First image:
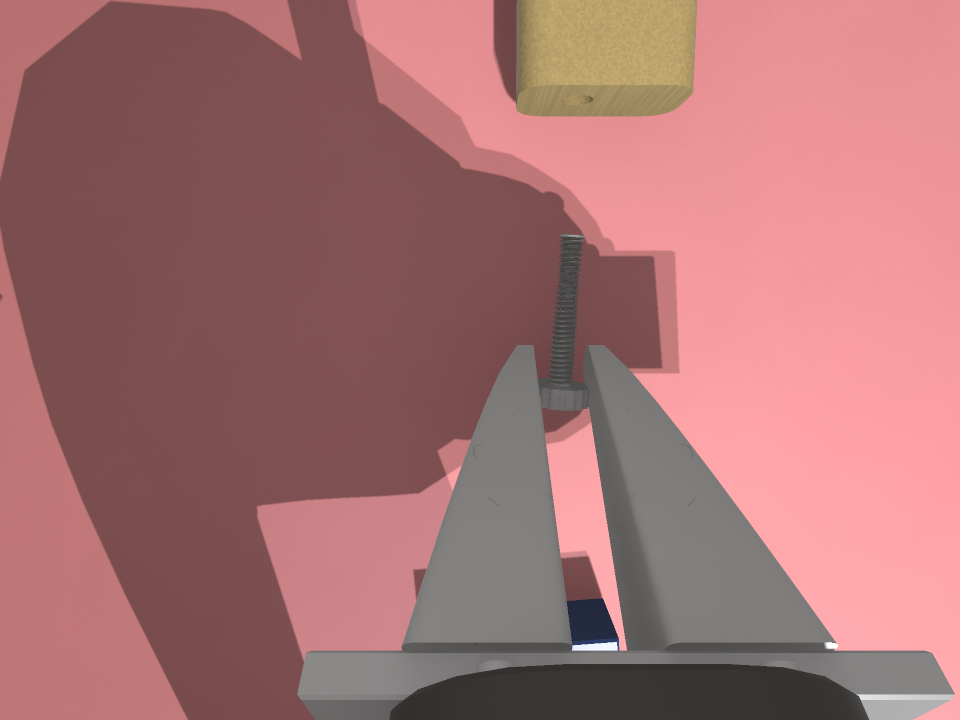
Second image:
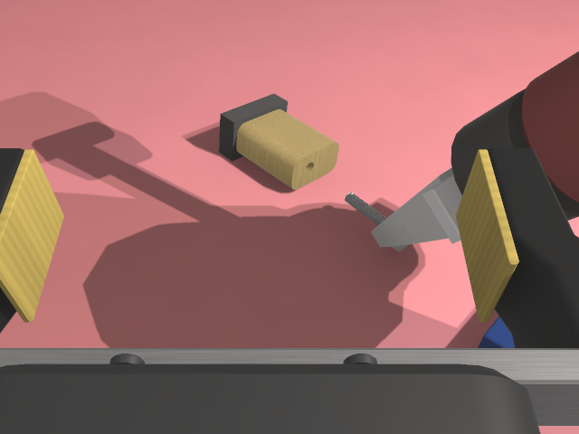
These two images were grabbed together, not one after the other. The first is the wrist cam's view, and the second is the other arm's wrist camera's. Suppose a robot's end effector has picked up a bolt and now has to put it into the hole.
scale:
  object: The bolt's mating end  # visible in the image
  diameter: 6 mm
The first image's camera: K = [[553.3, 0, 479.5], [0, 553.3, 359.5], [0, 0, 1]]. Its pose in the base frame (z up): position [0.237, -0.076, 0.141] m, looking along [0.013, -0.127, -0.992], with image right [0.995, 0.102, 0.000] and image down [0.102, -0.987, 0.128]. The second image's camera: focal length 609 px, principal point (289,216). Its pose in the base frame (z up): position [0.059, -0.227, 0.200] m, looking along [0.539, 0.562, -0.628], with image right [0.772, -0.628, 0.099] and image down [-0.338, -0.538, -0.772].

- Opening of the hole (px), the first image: (577,100)
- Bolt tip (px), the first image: (572,235)
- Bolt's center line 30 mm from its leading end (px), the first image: (561,364)
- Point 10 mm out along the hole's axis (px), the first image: (576,147)
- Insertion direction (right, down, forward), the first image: [0.00, -0.99, -0.13]
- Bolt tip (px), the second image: (348,196)
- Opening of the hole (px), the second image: (309,167)
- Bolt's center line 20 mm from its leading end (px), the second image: (376,217)
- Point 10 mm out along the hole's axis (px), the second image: (323,176)
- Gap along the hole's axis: 0.0287 m
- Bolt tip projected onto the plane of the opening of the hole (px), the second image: (308,171)
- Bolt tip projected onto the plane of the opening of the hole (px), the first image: (575,103)
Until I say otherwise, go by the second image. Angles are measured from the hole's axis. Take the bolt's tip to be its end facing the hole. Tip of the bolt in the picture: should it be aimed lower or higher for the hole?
lower
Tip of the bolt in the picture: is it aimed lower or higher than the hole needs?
higher
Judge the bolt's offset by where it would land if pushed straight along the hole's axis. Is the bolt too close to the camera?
No.
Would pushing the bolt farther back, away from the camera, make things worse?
Yes
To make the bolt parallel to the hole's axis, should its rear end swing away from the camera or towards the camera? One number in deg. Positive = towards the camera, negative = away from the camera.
-1.2
